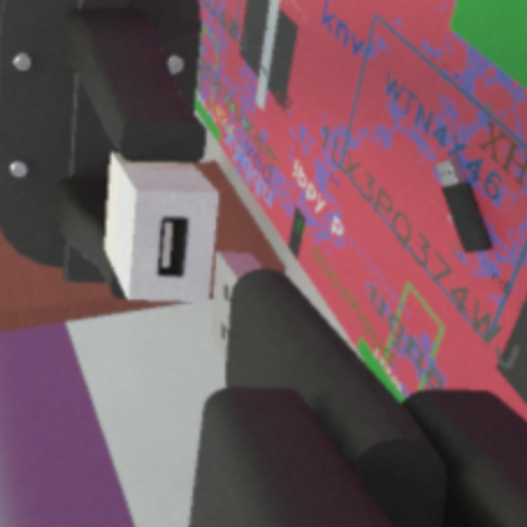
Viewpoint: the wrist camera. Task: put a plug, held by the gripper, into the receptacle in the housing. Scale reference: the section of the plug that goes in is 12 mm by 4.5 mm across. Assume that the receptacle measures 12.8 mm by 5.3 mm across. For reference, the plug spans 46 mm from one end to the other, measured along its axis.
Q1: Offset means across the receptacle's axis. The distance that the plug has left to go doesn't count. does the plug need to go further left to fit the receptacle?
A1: no

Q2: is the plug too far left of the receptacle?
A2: yes

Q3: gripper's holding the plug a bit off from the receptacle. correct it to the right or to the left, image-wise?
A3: to the right

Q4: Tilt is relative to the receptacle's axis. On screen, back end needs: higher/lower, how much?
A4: Lower, 4°

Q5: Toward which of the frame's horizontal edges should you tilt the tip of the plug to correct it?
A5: Toward the top edge

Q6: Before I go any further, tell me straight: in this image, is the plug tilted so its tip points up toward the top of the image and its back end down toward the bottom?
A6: No

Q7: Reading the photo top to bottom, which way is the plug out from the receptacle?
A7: Toward the top

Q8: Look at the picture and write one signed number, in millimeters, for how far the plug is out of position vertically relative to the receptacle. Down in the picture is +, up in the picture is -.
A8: -18.2 mm

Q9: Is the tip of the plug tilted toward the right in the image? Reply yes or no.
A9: yes

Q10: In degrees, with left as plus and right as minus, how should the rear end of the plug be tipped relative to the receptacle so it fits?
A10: -3°
